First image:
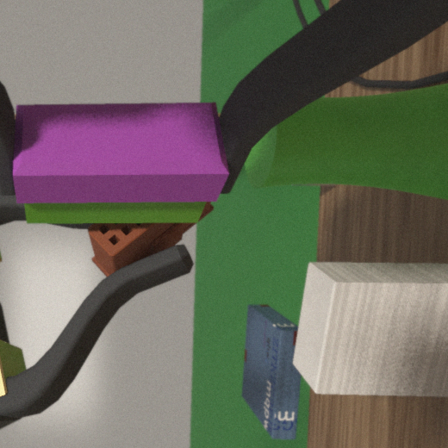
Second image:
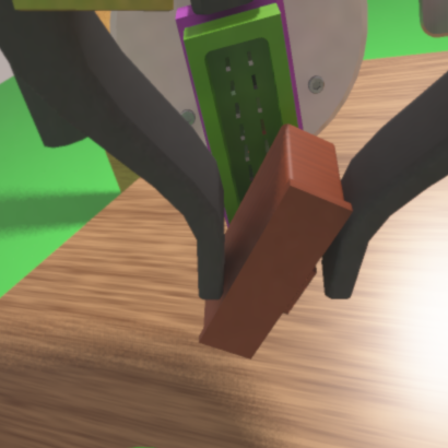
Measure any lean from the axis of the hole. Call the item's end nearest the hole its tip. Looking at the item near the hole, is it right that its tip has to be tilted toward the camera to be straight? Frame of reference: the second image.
No
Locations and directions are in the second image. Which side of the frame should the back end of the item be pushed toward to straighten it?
Right
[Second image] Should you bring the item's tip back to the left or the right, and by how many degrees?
The left, 4°
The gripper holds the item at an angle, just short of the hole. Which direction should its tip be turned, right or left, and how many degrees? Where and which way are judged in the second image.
Left, 4 degrees
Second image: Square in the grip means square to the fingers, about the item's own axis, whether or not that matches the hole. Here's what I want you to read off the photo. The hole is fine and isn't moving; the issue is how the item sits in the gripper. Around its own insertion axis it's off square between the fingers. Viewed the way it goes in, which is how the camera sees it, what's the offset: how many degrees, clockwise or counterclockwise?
23 degrees clockwise
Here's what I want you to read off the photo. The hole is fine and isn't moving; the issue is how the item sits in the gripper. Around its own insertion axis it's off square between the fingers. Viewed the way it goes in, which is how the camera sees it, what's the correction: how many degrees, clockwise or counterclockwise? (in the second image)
23 degrees counterclockwise
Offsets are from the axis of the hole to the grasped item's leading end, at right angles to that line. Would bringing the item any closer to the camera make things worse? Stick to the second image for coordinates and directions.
No
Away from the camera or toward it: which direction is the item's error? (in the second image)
Away from the camera.
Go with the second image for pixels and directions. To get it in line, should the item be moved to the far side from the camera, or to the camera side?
To the camera side, 11 mm.
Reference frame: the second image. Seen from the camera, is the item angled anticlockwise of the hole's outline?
No
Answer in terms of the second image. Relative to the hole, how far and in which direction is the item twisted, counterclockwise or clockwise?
It's twisted 37° clockwise.
